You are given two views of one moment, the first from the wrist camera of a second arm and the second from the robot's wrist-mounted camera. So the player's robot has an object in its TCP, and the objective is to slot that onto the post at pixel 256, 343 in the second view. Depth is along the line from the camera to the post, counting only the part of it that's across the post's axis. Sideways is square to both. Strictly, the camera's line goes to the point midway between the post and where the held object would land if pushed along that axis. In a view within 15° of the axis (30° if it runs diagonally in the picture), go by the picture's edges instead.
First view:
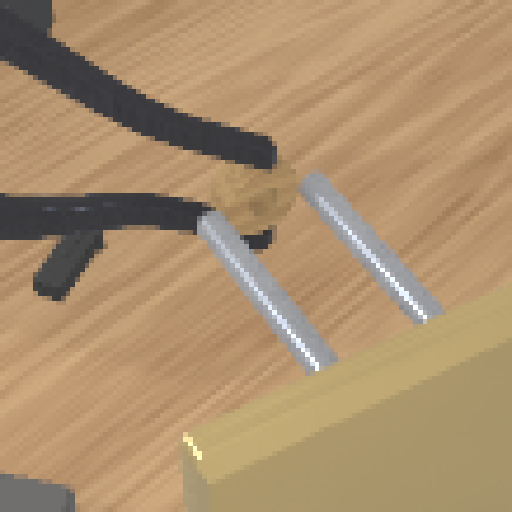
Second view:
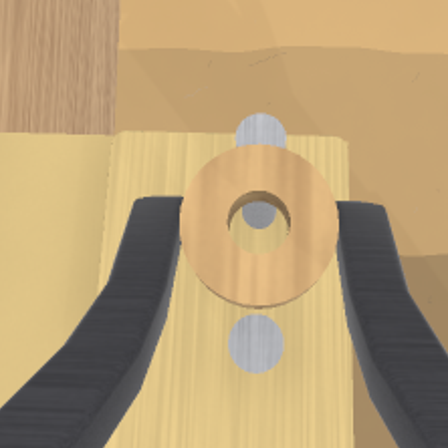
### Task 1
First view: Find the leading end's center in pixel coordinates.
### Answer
[263, 201]

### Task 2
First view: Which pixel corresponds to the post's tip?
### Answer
[210, 223]

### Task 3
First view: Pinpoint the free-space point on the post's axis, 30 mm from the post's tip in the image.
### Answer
[142, 137]

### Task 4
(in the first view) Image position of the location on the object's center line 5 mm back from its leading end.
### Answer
[250, 187]

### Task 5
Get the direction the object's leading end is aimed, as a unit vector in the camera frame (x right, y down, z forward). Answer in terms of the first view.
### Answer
[0.55, 0.67, -0.50]

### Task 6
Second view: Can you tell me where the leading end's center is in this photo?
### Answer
[258, 231]

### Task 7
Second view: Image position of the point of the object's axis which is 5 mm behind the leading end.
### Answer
[258, 224]

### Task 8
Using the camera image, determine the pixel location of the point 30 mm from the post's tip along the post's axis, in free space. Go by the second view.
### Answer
[256, 336]

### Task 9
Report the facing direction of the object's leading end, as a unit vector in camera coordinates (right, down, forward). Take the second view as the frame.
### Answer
[0.02, 0.37, 0.93]

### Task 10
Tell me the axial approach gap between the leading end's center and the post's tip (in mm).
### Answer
0.2

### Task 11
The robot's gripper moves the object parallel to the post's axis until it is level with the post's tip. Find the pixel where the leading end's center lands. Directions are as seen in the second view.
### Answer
[258, 231]

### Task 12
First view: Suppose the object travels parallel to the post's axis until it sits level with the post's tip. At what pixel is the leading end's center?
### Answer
[263, 202]

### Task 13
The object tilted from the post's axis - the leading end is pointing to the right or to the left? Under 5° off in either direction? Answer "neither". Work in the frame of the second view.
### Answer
neither

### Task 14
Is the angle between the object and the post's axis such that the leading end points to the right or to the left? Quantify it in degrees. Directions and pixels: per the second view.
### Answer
0°

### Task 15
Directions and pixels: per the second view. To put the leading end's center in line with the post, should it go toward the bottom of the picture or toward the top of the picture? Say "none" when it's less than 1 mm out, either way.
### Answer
Down

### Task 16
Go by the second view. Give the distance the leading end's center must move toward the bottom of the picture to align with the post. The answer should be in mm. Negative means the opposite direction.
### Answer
12.0

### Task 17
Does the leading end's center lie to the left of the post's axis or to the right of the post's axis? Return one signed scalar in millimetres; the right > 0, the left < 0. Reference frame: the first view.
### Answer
10.7

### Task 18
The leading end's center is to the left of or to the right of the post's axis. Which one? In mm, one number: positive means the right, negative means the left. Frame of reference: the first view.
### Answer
10.7
